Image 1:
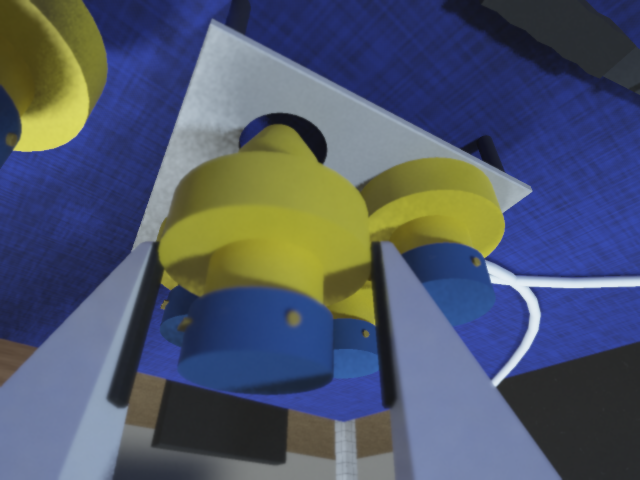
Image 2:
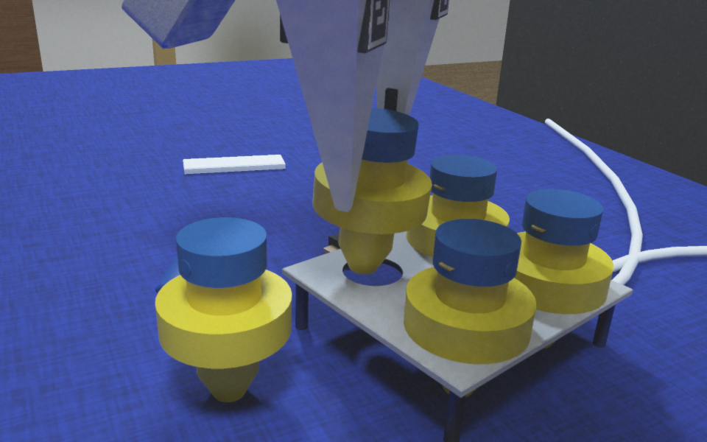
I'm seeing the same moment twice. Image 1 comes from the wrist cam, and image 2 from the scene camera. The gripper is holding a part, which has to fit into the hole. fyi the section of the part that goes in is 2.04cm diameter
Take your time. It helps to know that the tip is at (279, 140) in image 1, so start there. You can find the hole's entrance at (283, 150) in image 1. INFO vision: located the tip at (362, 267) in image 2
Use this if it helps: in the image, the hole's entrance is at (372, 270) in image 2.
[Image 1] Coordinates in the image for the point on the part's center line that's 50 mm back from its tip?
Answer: (261, 326)

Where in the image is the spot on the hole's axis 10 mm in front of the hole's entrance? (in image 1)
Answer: (281, 176)

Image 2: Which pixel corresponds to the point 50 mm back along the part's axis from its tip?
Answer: (377, 144)

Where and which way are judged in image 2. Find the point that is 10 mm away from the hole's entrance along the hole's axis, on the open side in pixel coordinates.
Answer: (374, 247)

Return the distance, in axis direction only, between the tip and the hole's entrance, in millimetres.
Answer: 1 mm

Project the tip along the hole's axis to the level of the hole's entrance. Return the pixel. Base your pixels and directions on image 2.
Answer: (362, 269)

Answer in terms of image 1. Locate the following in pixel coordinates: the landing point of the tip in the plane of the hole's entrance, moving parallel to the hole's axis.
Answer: (280, 138)

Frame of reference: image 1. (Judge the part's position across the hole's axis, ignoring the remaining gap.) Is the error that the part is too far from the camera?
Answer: No

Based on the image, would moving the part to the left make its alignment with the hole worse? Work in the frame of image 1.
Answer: Yes

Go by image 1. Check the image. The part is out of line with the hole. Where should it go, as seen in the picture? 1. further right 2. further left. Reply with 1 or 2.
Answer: 1

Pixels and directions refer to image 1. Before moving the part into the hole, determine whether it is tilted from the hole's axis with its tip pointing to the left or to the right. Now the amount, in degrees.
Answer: 0°

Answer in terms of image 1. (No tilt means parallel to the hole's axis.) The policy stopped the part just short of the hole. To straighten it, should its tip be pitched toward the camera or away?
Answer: Its tip should be pitched away from the camera.
